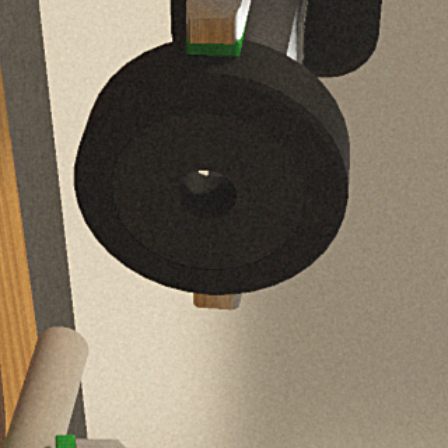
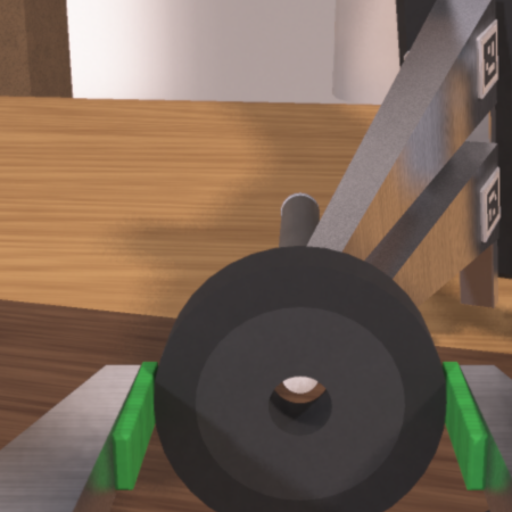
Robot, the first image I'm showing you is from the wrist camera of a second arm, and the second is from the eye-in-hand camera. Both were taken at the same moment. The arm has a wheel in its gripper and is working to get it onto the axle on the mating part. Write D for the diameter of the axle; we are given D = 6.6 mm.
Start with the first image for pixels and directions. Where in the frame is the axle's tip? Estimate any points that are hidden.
(63, 346)

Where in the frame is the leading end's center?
(206, 195)

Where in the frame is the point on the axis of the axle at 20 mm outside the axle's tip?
(92, 247)

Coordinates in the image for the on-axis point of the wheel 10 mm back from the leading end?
(214, 155)

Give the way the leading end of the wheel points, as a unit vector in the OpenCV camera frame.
[-0.23, 0.65, -0.73]

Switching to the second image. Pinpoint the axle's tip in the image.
(300, 376)

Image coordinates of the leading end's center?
(299, 375)

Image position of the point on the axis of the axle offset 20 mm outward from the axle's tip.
(300, 424)

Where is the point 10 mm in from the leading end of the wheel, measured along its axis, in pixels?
(300, 404)

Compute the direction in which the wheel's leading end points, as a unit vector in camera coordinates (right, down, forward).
[0.00, -0.26, 0.96]

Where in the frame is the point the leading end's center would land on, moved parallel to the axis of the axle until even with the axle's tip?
(300, 302)

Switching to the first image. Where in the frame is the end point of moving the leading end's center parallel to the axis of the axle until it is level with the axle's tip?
(175, 355)

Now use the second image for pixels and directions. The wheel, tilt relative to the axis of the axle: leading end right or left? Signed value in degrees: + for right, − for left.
0

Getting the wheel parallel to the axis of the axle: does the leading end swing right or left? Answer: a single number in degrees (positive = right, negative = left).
0

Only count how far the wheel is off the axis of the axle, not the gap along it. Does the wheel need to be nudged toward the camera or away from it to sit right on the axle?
Away from it
